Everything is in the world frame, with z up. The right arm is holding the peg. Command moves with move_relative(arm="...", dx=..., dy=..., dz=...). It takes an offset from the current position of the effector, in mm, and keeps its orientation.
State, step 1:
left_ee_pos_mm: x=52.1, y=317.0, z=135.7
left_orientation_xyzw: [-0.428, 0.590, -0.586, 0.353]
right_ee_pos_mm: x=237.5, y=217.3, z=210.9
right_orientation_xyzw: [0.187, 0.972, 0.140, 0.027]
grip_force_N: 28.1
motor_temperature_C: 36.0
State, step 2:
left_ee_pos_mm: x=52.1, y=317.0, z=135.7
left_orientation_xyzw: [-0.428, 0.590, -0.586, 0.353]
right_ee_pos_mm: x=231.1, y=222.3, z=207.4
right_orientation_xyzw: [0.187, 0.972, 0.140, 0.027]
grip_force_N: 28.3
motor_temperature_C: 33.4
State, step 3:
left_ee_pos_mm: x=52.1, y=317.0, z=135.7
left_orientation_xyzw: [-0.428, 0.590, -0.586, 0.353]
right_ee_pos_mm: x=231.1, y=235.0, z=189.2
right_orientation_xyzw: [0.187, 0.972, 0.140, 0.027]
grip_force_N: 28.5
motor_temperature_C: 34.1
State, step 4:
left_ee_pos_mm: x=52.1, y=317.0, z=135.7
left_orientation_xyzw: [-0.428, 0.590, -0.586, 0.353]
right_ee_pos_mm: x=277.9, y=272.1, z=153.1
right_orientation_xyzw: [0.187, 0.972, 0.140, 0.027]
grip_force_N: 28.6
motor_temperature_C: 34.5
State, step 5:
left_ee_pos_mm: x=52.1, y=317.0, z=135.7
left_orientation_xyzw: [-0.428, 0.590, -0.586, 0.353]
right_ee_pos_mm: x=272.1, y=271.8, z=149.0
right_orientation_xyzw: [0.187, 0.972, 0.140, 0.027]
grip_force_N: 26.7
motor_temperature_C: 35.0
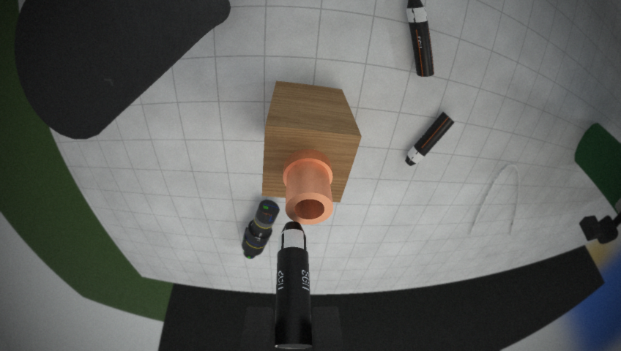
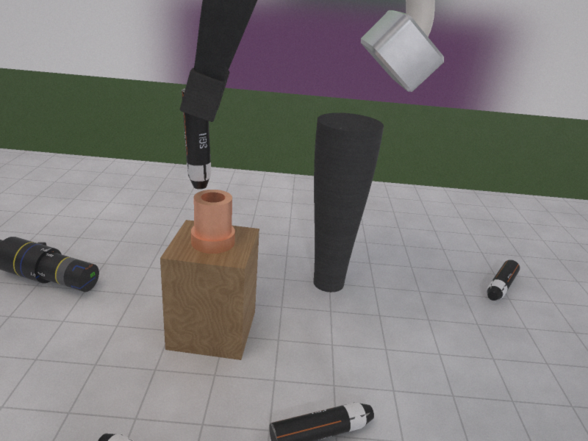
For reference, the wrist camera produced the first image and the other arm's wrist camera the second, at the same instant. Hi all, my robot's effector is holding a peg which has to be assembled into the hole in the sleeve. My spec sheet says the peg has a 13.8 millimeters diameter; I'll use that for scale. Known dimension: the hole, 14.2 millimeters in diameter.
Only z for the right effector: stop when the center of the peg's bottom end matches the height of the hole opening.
move_relative(arm="right", dx=0.0, dy=0.0, dz=-2.8)
